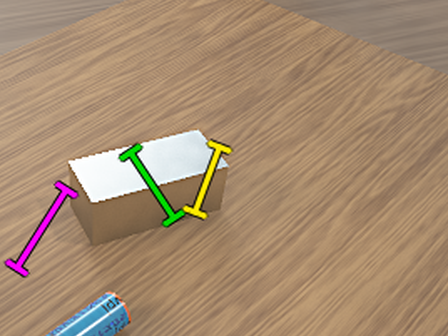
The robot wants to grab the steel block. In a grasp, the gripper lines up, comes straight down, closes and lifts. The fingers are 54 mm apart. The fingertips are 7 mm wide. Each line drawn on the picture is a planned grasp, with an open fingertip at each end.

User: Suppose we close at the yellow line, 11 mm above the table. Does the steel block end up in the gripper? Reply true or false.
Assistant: false
